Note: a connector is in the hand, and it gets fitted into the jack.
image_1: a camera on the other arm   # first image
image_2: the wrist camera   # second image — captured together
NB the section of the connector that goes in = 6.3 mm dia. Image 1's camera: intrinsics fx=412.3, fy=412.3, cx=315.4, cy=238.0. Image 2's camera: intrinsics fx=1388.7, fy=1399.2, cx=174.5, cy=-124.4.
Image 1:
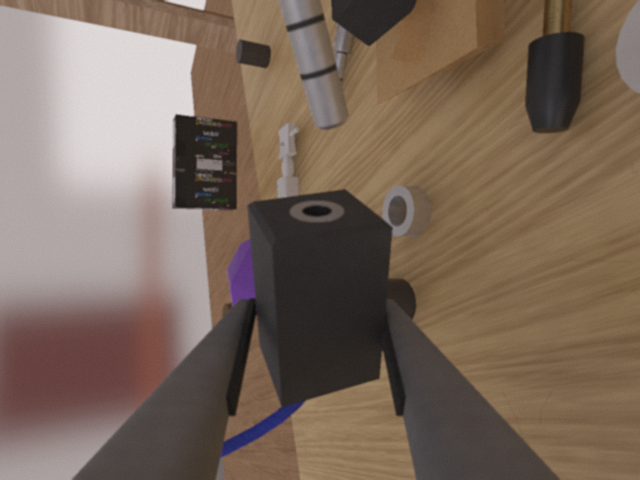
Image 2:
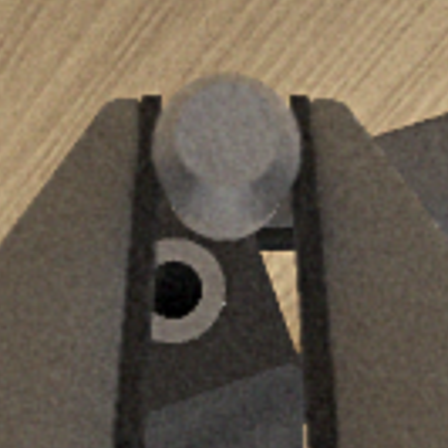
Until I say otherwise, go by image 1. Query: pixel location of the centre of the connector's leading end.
(333, 125)
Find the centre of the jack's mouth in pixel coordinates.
(316, 210)
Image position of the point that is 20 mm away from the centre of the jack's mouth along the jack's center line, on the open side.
(316, 115)
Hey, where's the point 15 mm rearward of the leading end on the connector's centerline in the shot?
(309, 35)
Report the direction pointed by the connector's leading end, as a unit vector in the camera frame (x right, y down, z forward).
[0.28, 0.83, 0.48]
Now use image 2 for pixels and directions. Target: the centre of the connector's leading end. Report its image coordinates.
(223, 203)
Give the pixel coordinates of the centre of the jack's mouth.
(173, 289)
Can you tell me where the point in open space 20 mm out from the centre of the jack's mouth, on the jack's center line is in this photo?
(157, 229)
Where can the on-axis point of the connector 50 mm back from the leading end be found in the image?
(226, 149)
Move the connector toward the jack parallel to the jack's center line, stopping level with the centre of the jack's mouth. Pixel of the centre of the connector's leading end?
(231, 264)
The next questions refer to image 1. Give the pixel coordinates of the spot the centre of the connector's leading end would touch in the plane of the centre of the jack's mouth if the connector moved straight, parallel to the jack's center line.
(331, 223)
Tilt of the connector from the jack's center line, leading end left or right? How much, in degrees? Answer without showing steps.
right, 16°
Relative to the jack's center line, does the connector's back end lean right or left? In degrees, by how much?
left, 16°
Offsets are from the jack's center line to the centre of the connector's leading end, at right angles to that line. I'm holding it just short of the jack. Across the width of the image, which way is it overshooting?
To the right.
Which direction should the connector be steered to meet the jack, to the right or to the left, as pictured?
It should be steered to the left.
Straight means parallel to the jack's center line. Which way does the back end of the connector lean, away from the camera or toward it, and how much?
Toward the camera, 4 degrees.
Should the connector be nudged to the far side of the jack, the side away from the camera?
Yes
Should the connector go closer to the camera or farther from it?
Farther
